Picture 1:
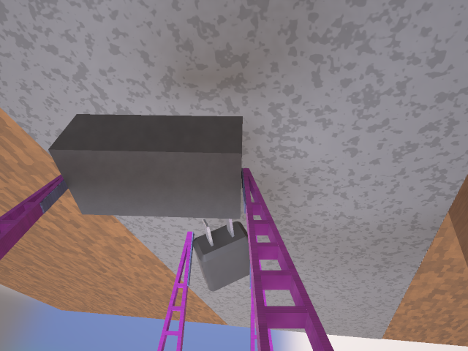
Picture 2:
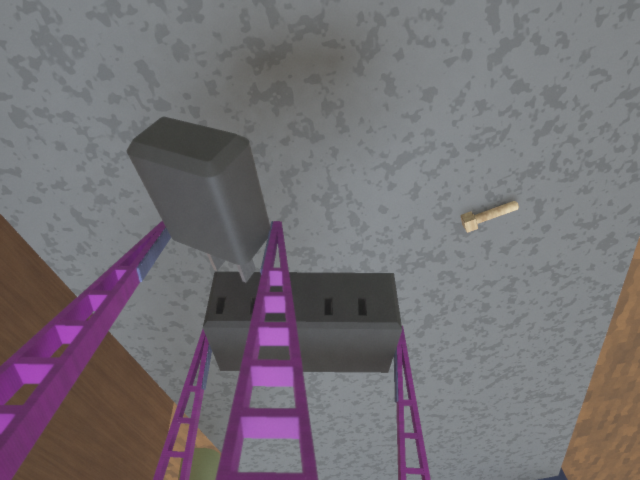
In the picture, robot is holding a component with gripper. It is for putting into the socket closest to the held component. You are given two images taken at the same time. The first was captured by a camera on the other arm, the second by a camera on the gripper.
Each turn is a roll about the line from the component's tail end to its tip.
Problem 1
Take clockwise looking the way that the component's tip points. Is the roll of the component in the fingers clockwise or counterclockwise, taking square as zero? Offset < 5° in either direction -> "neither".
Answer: Clockwise

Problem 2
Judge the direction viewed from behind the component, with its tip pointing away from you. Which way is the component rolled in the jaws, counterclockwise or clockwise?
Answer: Clockwise

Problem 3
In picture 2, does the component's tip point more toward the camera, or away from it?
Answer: Away

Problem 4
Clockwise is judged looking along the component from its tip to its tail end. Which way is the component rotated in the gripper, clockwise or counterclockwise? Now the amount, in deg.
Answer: Counterclockwise, 27°

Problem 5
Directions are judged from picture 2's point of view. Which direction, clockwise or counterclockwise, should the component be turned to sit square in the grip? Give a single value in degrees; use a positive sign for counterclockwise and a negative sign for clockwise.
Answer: 27
